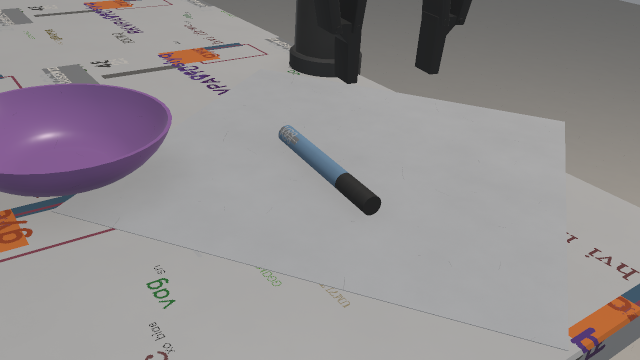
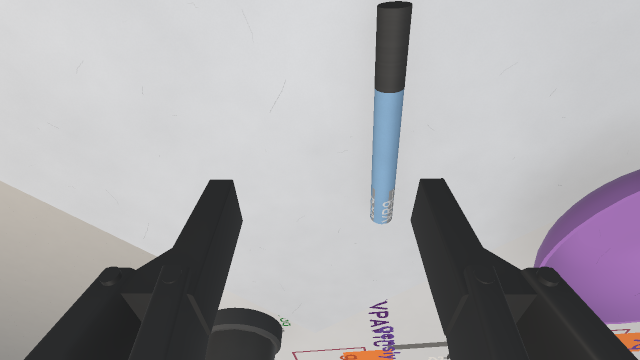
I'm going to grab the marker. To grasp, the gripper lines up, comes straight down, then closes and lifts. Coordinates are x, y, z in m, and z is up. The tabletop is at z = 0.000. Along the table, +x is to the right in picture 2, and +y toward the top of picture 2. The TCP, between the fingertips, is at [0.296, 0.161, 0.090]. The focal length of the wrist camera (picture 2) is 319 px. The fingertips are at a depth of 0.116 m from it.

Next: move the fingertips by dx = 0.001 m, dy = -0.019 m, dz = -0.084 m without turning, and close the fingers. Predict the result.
A finger hits the marker on the way in.

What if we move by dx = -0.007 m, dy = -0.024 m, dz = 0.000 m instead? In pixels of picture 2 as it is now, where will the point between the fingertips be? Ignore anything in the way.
[307, 243]

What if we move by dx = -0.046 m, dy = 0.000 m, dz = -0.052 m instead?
[232, 128]

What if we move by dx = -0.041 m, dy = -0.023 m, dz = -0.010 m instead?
[231, 222]

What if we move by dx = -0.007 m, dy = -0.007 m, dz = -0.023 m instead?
[308, 177]

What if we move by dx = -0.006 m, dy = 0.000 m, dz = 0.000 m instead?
[309, 201]

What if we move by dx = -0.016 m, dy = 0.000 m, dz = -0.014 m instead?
[285, 177]

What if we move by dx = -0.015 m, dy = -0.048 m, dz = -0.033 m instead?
[296, 225]

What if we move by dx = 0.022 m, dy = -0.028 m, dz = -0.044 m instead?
[366, 183]
